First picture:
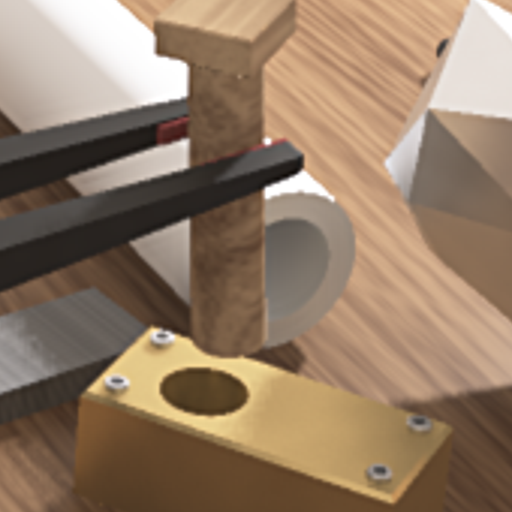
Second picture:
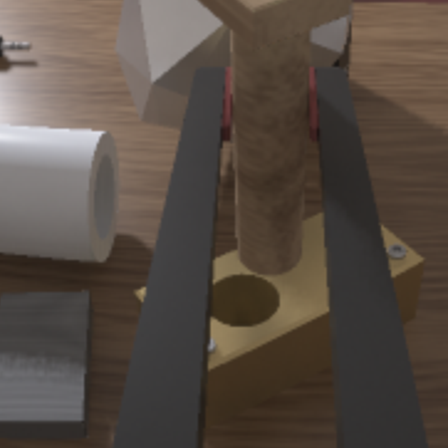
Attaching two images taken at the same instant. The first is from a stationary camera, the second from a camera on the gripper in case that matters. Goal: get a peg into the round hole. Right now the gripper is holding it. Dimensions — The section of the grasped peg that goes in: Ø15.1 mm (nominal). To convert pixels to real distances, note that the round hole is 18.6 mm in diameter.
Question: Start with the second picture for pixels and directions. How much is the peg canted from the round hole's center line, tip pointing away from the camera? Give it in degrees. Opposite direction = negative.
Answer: 6.0

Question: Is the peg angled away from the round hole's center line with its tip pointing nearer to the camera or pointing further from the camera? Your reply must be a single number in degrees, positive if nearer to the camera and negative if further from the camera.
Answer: -6.0

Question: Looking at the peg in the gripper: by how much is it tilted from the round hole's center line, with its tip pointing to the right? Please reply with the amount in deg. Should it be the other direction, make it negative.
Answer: 0.0

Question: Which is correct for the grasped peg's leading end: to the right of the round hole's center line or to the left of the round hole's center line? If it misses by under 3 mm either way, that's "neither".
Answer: right

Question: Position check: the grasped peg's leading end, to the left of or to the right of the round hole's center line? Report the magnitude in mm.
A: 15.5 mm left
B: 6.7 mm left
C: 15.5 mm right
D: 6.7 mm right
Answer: D
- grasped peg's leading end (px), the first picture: (228, 336)
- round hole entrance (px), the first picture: (204, 391)
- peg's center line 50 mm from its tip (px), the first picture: (226, 121)
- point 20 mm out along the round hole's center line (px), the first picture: (212, 306)
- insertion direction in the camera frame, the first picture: [-0.06, 0.93, 0.37]
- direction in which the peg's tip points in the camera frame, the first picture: [0.03, 0.91, 0.42]
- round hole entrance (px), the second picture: (242, 299)
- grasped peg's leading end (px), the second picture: (269, 251)
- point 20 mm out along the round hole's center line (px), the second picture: (240, 241)
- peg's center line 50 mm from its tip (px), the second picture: (270, 82)
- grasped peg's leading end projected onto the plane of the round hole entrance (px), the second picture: (269, 299)
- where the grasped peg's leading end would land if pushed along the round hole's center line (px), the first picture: (221, 407)
